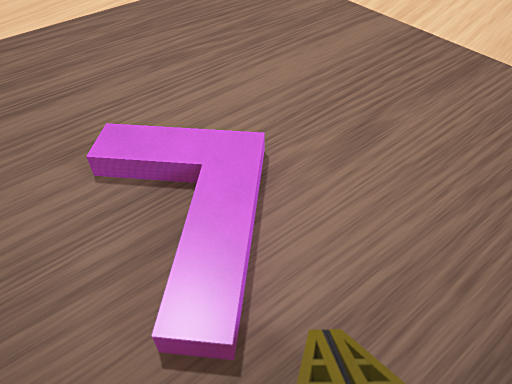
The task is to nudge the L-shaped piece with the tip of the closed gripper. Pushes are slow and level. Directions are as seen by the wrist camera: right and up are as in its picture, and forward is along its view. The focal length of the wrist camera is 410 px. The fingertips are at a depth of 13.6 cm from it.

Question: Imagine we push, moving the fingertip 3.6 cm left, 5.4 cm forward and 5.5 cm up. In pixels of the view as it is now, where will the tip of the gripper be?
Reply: [227, 186]

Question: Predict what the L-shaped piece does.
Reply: It slides along with almost no turn.

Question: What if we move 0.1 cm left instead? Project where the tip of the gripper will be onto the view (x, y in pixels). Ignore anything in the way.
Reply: [321, 351]
